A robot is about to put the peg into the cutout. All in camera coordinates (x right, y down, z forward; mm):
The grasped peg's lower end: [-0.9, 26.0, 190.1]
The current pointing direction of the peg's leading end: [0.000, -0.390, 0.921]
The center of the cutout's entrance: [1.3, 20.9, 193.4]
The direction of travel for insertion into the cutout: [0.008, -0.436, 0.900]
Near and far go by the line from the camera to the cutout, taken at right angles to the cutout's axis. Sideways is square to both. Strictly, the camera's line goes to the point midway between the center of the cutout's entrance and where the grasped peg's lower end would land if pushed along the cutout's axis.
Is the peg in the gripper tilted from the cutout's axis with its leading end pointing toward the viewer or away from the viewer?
away
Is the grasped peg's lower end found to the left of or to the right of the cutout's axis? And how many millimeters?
left, 2.1 mm
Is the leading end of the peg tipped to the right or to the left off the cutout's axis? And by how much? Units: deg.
0°
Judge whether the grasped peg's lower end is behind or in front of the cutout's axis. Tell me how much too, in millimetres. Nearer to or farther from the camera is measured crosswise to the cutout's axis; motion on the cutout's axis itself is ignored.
behind, 3.2 mm
